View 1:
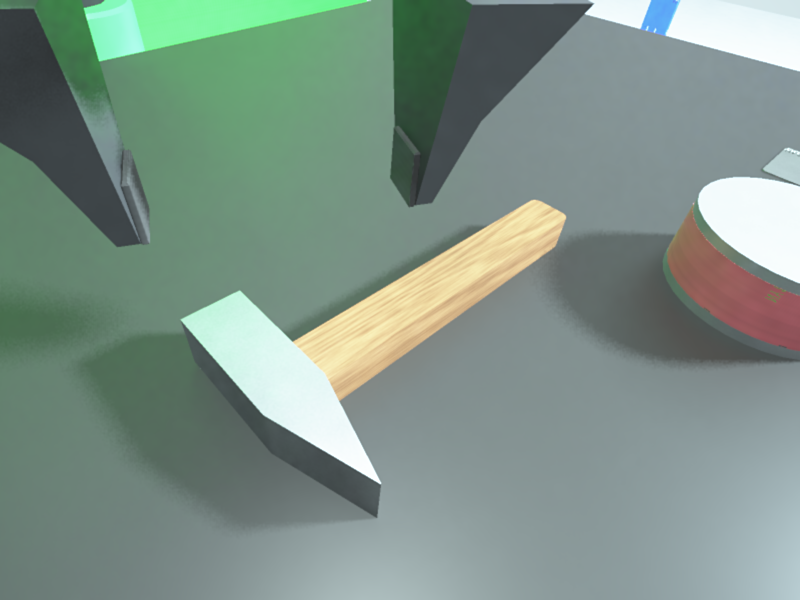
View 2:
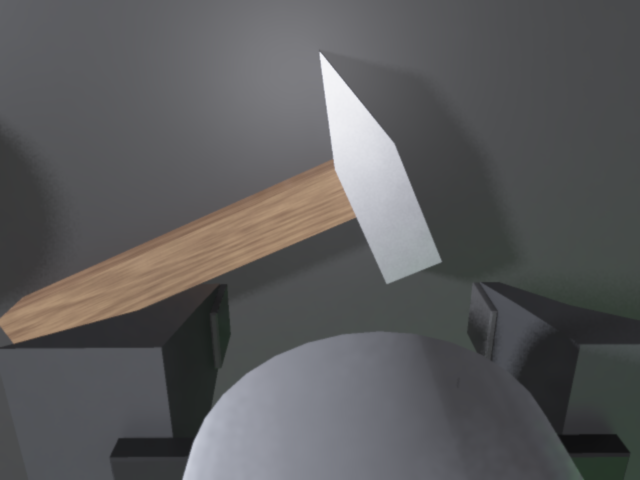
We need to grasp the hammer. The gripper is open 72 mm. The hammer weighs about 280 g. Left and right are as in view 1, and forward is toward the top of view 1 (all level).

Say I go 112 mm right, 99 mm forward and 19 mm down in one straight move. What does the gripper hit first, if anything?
Nothing
